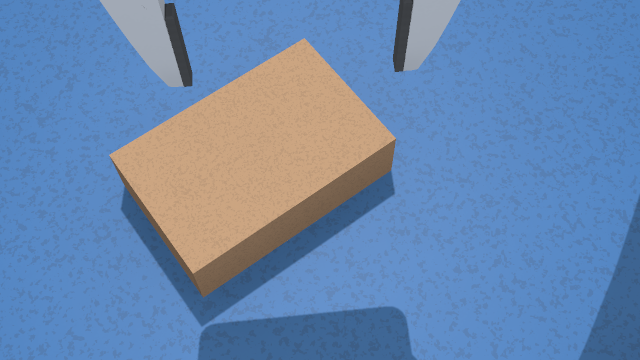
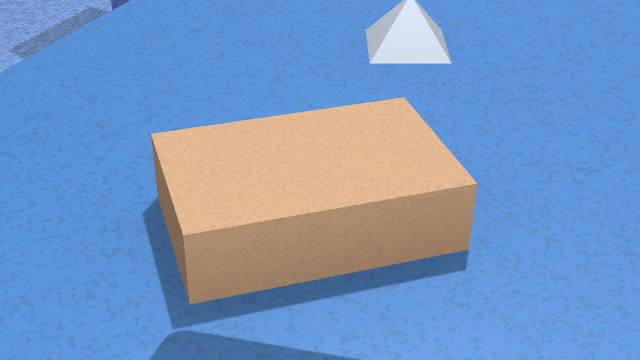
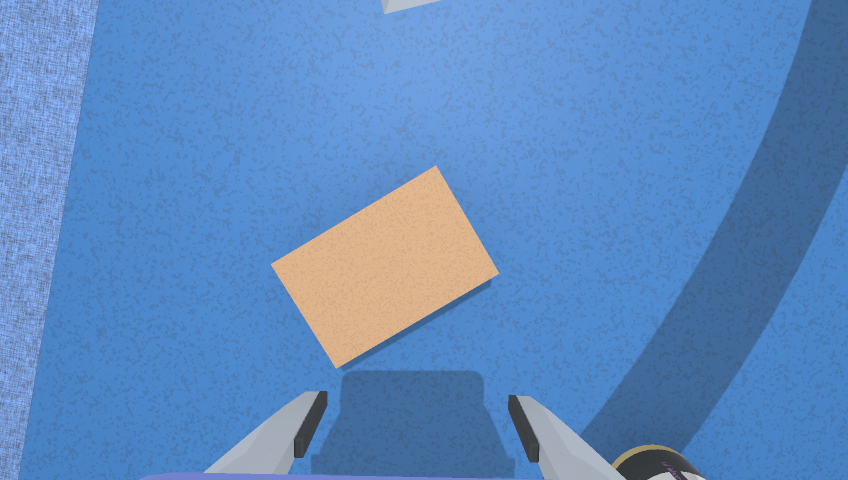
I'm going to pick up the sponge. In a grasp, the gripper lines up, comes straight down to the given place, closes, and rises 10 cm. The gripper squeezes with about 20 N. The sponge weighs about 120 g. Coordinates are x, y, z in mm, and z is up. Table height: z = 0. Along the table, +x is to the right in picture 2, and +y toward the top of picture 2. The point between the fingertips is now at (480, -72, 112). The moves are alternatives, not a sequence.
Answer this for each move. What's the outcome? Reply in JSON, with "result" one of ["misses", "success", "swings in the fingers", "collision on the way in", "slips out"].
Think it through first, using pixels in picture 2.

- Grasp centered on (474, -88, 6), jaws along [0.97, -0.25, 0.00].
Open fingertips: (232, 282) and (413, 313)
Their height above the table: 6 mm
Way in: a finger hits the sponge at (228, 227).
Answer: {"result": "collision on the way in"}

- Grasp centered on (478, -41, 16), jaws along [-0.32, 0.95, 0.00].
Open fingertips: (307, 141) and (363, 227)
Their height above the table: 16 mm
Way in: a finger hits the sponge at (300, 116).
Answer: {"result": "collision on the way in"}
